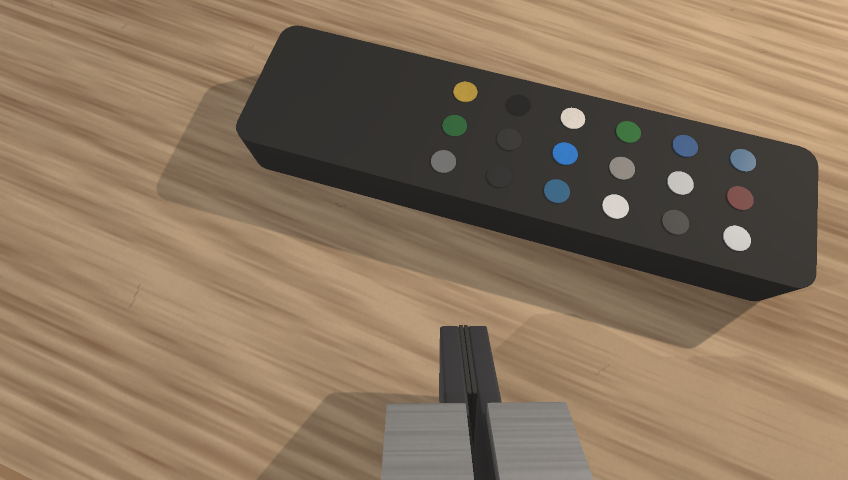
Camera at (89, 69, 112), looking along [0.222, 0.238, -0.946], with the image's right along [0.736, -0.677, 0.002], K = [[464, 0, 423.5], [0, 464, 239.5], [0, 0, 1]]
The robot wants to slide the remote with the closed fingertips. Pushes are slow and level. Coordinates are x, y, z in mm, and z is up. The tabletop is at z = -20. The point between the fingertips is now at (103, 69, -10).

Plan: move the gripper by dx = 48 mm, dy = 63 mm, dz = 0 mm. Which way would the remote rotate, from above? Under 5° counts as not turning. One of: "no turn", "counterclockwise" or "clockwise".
clockwise

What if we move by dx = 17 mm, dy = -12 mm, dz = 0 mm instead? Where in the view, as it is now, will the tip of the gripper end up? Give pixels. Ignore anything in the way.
(541, 351)

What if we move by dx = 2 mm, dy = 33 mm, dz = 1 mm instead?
(383, 262)

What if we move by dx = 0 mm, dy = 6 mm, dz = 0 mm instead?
(444, 342)

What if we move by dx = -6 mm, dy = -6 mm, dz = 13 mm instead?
(466, 398)
